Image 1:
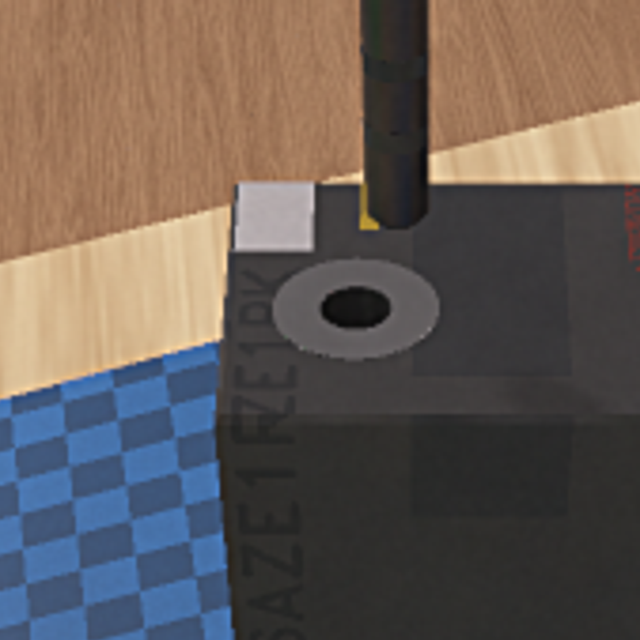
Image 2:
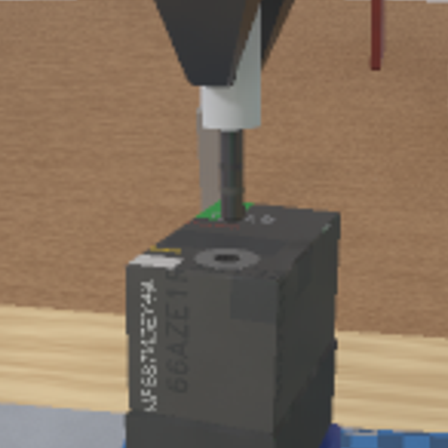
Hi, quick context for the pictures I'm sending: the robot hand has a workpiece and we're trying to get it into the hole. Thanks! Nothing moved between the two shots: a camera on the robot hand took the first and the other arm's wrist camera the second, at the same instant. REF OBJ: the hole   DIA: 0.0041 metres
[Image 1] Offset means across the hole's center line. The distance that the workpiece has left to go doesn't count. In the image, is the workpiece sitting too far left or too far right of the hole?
Right
